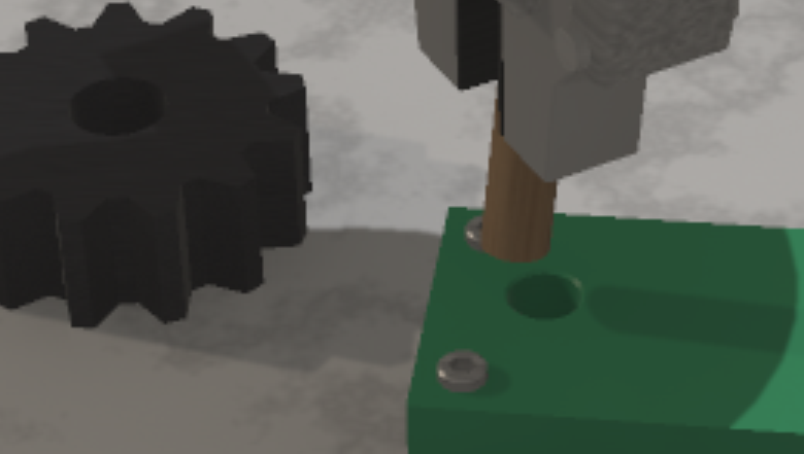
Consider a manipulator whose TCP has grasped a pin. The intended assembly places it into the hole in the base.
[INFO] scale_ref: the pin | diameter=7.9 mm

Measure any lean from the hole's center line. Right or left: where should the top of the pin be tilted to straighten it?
left

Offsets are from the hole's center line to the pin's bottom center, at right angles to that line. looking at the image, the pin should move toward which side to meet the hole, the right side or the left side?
the right side

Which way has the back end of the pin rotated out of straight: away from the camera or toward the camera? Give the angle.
Away from the camera, 10°
